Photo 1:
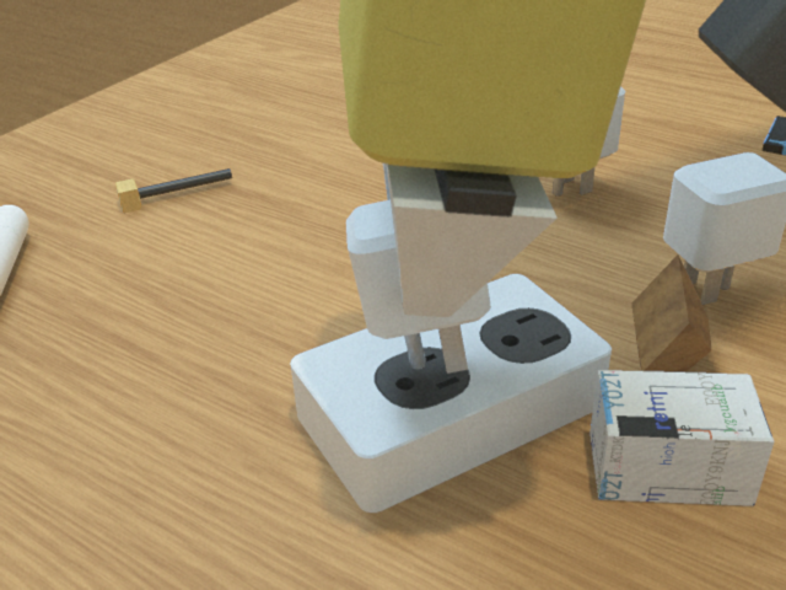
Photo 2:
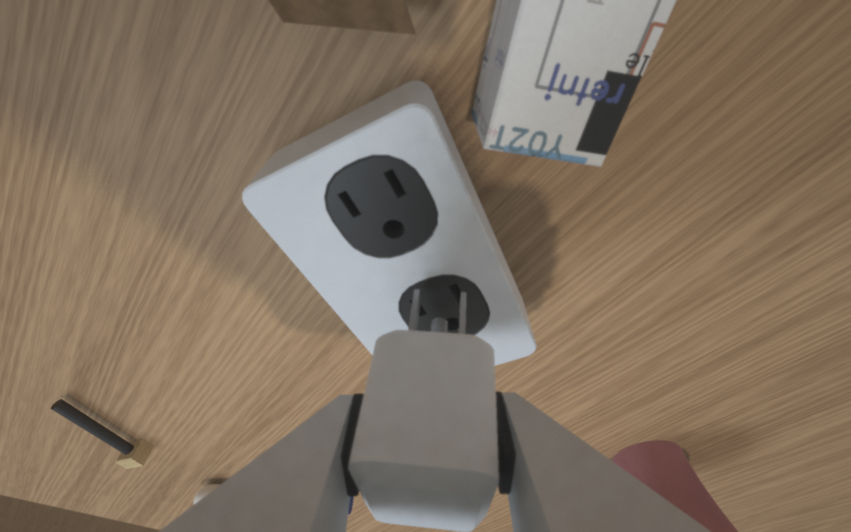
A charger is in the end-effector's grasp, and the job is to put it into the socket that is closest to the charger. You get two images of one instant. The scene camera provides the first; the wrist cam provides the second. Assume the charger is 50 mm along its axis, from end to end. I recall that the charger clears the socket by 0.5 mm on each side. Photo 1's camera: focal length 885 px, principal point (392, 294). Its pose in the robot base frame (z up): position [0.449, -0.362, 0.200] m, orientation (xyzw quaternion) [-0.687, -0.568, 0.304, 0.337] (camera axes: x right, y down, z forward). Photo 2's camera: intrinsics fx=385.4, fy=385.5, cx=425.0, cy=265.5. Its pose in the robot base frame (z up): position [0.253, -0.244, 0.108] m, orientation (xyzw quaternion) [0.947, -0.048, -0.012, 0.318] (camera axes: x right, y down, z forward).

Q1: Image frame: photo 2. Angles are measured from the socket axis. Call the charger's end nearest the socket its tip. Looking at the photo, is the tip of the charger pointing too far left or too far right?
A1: It's pointing too far right.
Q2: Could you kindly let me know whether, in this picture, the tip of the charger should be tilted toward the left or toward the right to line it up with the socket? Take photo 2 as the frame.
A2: The tip should be tilted toward the left.
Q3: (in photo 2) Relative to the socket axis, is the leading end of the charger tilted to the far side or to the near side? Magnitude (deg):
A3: Near side, 8°
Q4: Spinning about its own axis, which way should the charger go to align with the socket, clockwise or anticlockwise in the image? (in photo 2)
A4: It should go anticlockwise.
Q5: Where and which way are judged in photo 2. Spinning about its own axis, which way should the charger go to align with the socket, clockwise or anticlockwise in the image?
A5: It should go anticlockwise.
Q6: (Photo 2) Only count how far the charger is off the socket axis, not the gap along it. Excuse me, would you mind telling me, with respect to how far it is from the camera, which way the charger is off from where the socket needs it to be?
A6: Too near the camera
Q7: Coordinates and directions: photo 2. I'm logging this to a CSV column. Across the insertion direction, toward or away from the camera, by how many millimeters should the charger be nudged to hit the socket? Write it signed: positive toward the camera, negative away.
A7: -5
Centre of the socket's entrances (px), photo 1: (421, 376)
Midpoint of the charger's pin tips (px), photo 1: (437, 362)
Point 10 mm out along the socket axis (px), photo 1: (421, 351)
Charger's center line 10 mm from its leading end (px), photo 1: (432, 334)
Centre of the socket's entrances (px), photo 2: (444, 311)
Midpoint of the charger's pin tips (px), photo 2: (440, 308)
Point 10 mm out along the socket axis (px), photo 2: (446, 336)
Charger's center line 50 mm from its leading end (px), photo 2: (422, 508)
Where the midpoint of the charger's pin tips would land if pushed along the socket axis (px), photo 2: (439, 299)
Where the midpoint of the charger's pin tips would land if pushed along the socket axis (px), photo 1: (438, 372)
